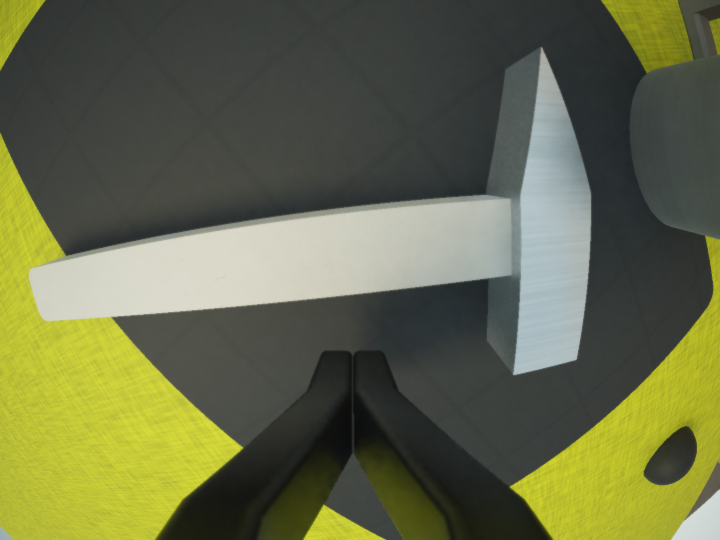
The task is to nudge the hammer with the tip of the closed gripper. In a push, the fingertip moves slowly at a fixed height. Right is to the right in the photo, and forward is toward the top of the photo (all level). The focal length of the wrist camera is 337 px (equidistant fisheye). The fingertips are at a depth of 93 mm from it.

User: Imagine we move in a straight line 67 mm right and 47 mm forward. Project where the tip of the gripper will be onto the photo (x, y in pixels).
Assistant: (587, 224)

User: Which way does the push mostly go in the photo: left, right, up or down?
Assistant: right

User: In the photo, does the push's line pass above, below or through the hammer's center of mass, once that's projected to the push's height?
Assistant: Below it

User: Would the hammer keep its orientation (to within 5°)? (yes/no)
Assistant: no
